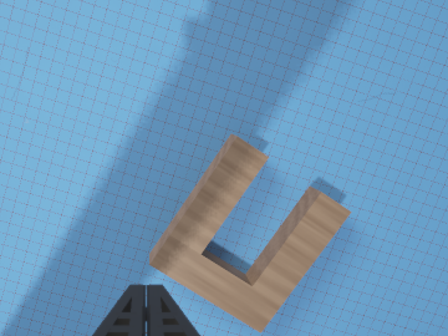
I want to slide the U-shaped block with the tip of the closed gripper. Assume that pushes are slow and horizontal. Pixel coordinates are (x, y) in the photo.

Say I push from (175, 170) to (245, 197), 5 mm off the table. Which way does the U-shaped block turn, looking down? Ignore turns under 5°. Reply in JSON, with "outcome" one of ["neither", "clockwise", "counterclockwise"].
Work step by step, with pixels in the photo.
In the photo, it goes mostly right.
The center of mass is at (240, 241).
The push's line passes above the center of mass.
Pushing right, above the center of mass, turns it clockwise.
Answer: {"outcome": "clockwise"}
